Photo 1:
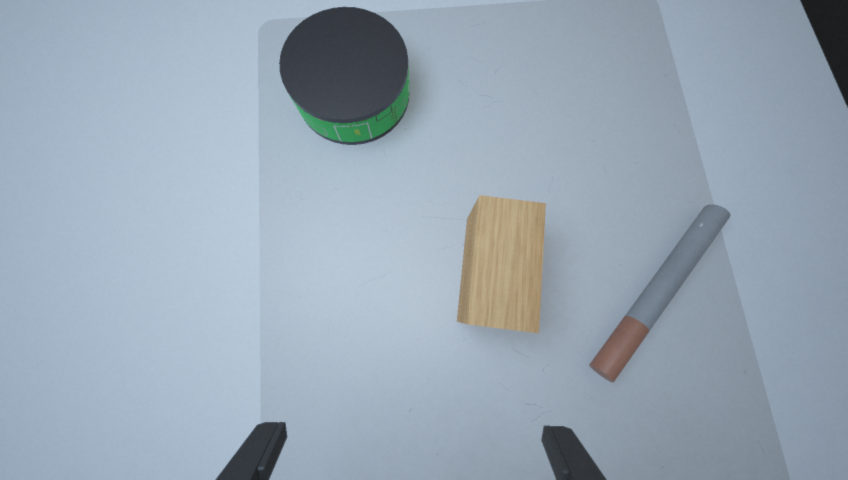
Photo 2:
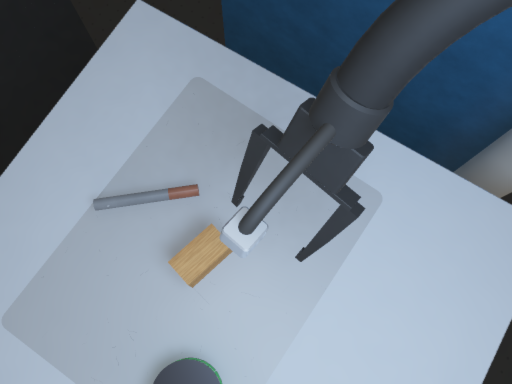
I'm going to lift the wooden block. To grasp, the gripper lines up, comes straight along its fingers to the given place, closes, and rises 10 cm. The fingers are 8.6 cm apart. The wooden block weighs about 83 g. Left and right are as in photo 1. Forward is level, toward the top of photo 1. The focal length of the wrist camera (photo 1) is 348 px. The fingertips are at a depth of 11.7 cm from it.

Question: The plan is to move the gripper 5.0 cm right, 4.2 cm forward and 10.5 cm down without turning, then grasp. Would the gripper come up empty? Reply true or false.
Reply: false

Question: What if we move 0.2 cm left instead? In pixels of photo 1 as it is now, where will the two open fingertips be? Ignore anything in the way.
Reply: (282, 428) and (537, 432)

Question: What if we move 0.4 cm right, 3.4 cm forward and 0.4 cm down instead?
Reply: (310, 325) and (543, 329)

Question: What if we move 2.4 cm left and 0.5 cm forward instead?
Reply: (216, 414) and (471, 417)

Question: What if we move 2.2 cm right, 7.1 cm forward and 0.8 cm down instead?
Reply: (364, 228) and (578, 233)
